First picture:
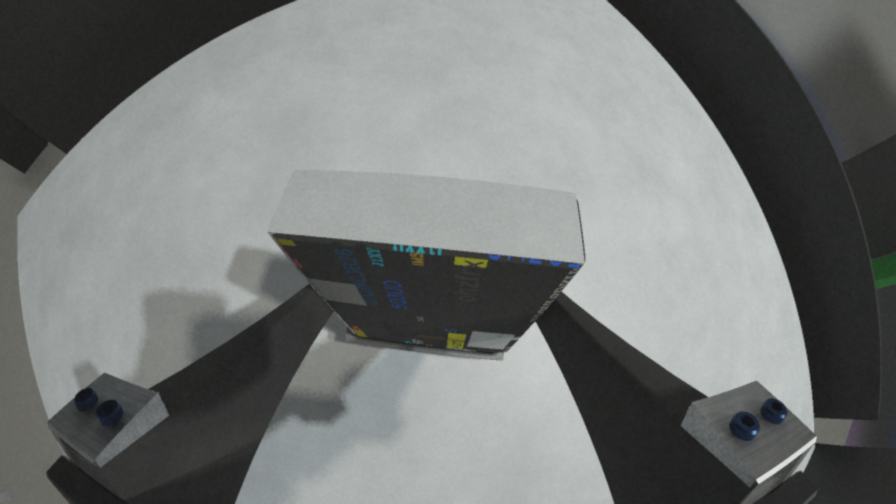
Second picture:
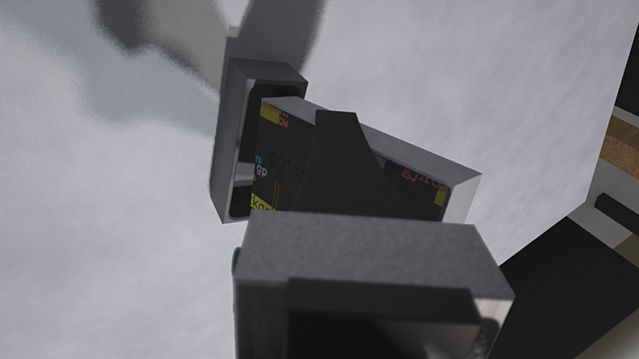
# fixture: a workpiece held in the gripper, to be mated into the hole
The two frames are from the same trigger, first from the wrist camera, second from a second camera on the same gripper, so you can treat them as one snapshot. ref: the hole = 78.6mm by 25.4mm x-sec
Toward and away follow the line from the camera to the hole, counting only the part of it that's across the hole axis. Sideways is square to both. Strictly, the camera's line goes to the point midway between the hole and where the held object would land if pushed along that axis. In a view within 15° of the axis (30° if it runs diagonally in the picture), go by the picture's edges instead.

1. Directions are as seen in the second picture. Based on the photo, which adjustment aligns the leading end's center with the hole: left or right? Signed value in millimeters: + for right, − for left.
0.7
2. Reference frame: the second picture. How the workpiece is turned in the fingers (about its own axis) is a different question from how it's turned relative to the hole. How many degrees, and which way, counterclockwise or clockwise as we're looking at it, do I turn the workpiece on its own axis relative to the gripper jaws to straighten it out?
6.6 degrees counterclockwise
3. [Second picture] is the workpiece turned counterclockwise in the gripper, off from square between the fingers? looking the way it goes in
no
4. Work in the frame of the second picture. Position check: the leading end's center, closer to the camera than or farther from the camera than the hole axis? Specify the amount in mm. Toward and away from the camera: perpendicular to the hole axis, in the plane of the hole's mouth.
0.3 mm farther
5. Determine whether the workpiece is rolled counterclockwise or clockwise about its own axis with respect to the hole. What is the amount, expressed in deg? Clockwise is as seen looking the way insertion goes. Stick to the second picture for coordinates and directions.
0.5 degrees clockwise
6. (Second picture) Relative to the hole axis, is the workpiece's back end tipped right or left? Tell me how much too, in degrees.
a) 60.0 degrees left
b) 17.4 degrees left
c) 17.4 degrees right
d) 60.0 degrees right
c
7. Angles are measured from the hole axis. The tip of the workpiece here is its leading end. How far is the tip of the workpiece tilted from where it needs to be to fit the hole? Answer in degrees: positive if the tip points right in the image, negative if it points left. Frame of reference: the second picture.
-17.4°
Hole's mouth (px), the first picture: [429, 323]
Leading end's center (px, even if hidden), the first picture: [433, 324]
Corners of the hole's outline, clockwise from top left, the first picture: [358, 288], [503, 308], [498, 355], [350, 336]
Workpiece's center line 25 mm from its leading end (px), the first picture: [431, 307]
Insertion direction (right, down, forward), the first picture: [-0.14, 0.21, 0.97]
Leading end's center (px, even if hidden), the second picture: [270, 172]
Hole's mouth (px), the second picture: [262, 158]
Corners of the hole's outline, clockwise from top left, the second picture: [251, 84], [302, 87], [270, 214], [228, 219]
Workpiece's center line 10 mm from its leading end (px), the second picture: [283, 181]
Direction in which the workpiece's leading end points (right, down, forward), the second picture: [-0.70, -0.40, 0.59]
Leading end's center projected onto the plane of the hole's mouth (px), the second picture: [261, 159]
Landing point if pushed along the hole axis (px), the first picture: [430, 324]
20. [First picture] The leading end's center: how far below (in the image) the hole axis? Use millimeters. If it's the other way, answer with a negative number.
0.5
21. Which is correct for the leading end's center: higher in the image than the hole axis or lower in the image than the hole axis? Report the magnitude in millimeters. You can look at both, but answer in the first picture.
0.5 mm lower
